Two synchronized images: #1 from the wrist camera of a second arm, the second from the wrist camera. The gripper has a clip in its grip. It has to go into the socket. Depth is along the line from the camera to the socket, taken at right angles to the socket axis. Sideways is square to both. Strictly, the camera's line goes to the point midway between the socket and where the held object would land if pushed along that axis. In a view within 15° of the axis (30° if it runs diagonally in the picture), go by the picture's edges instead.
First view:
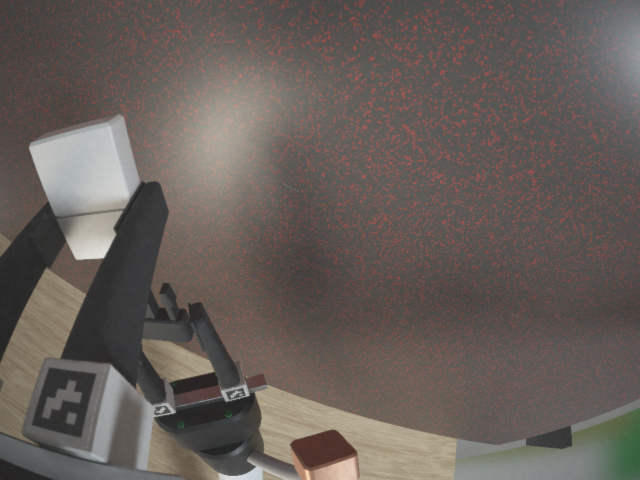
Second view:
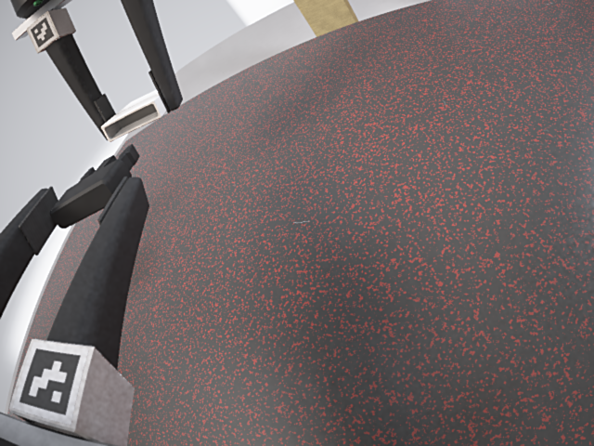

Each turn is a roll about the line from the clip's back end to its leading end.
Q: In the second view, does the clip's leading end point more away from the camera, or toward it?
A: away
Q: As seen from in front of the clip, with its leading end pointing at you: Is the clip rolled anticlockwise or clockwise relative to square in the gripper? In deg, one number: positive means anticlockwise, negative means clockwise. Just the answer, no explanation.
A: -19.5
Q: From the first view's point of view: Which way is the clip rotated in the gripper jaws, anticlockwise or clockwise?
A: clockwise
